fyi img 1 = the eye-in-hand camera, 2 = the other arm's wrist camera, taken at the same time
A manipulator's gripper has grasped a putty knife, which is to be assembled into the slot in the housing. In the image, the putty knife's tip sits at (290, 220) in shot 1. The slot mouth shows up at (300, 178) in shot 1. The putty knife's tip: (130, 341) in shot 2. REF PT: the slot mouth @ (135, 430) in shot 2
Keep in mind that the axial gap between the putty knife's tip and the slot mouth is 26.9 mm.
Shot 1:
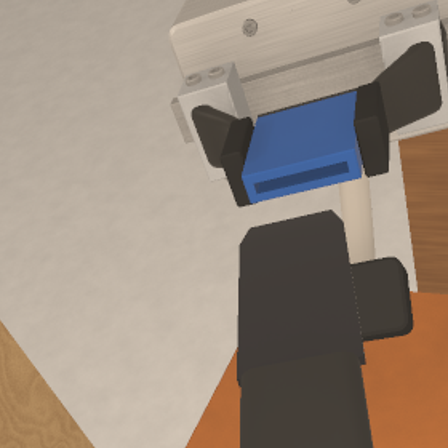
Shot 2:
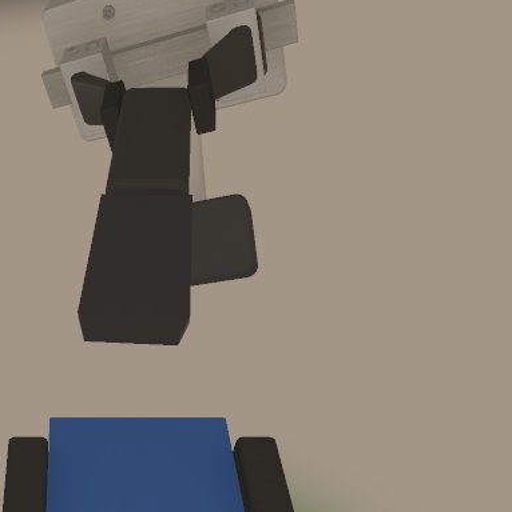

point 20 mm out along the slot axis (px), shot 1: (293, 217)
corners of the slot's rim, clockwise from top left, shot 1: (253, 183), (346, 161), (349, 172), (256, 194)
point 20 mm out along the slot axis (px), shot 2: (129, 353)
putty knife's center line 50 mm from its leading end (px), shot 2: (144, 213)
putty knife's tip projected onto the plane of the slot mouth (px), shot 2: (138, 440)
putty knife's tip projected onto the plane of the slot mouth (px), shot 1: (300, 166)
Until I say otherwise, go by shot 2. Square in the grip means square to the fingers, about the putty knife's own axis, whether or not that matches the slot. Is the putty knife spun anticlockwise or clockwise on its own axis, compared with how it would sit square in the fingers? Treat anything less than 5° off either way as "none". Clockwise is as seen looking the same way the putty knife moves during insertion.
anticlockwise
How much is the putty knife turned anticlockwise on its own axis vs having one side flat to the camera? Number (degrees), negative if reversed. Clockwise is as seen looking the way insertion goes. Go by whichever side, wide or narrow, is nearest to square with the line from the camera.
-5
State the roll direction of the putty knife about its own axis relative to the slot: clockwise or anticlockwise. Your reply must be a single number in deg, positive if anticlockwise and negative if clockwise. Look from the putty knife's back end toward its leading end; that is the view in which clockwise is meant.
-4
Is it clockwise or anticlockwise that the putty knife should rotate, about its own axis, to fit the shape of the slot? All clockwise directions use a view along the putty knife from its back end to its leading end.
anticlockwise
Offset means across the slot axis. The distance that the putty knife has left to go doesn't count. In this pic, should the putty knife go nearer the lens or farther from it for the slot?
Nearer
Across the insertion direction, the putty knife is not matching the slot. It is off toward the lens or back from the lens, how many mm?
Back from the lens, 3 mm.
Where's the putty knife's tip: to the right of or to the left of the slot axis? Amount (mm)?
0 mm
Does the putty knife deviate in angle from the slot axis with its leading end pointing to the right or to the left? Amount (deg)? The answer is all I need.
left, 8°
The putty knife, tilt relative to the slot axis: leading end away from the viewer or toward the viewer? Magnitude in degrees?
toward, 1°
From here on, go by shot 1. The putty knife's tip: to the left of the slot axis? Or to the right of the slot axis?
left
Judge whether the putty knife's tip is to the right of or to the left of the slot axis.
left
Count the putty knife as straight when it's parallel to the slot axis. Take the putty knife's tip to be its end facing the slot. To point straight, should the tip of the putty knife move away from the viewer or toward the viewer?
toward
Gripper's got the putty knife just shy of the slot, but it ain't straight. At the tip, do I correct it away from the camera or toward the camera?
Toward
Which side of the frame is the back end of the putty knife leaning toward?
Right
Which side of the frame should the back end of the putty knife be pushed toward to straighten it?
Left
